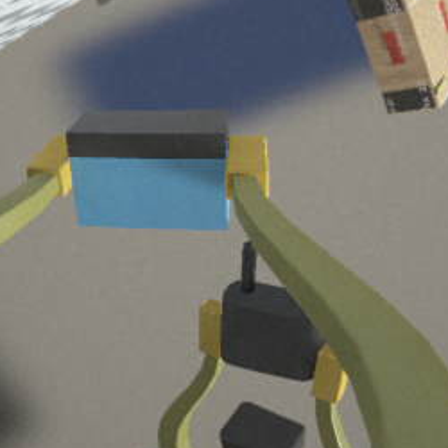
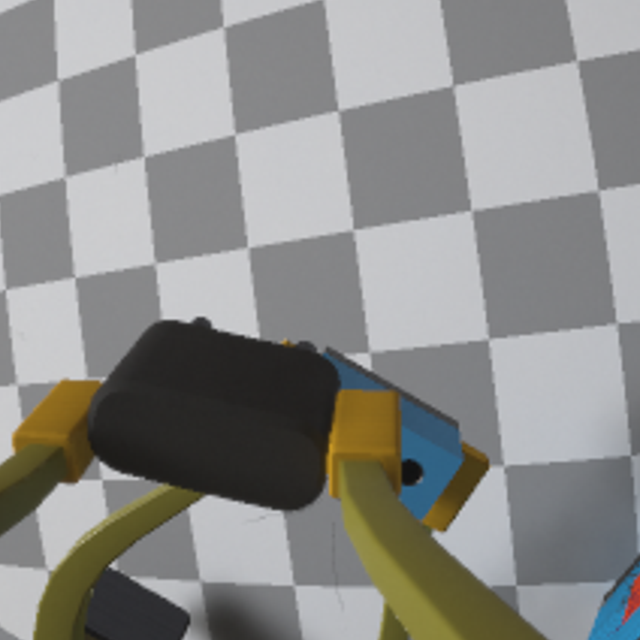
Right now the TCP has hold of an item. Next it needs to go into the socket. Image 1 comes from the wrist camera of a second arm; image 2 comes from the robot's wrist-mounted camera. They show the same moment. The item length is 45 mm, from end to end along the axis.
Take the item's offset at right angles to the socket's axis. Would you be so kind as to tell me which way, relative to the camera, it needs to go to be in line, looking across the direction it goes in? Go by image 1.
Toward the camera

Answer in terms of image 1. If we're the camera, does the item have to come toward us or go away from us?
toward us

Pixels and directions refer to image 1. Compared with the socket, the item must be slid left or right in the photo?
Left

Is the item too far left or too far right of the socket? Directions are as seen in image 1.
right

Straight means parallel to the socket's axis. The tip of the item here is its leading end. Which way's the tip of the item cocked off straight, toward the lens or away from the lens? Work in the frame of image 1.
Away

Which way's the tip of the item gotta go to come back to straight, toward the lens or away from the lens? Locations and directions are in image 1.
Toward

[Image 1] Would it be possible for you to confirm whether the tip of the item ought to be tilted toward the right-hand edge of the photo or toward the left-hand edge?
It ought to be tilted toward the left-hand edge.
